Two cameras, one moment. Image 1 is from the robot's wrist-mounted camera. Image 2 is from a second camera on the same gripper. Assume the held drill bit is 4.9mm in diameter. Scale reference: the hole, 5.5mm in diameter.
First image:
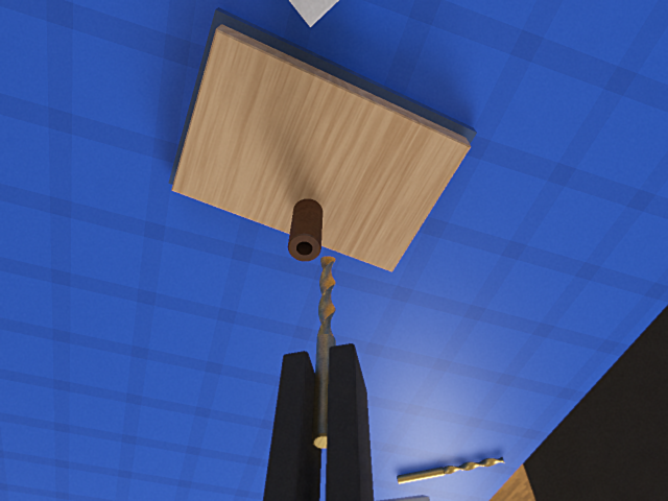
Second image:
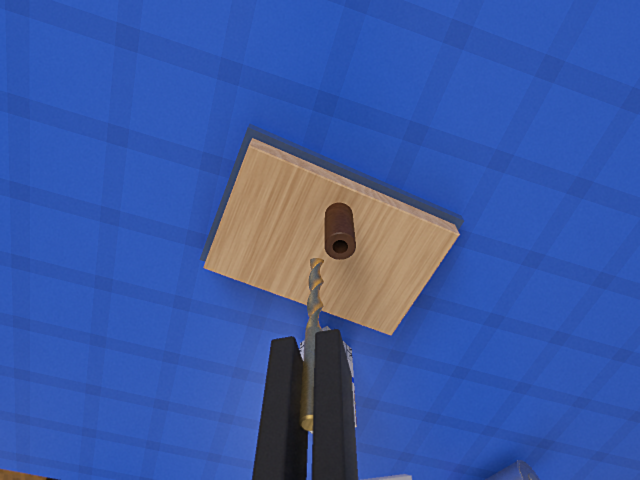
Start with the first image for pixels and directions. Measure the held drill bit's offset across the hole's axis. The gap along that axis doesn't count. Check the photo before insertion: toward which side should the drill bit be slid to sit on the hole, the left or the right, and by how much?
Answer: The left, 8 mm
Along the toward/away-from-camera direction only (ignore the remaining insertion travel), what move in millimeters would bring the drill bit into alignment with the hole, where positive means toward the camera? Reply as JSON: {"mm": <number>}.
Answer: {"mm": -2}
